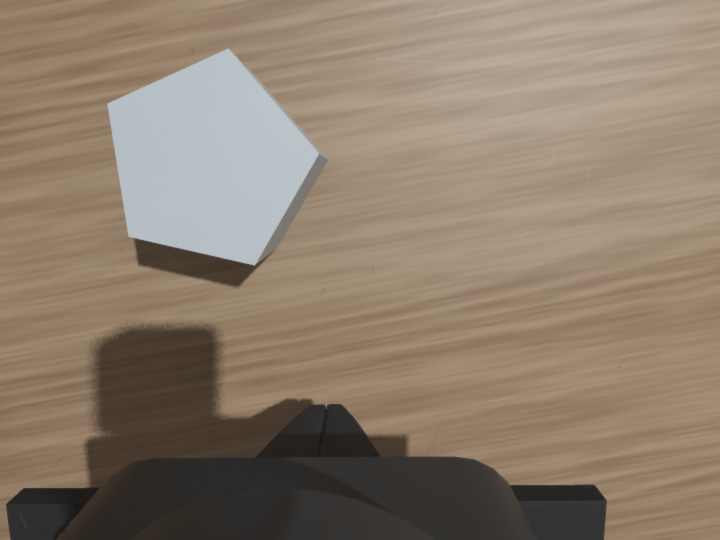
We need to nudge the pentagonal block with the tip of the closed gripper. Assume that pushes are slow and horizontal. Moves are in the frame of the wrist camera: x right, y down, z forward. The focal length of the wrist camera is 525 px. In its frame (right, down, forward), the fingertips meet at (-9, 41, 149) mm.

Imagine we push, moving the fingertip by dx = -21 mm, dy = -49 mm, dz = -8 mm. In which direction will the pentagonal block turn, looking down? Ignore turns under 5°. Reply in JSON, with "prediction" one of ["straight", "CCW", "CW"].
{"prediction": "straight"}

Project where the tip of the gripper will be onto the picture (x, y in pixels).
(247, 239)

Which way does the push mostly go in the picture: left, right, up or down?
up

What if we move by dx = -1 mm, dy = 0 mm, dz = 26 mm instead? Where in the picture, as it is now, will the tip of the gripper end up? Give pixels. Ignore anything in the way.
(329, 393)
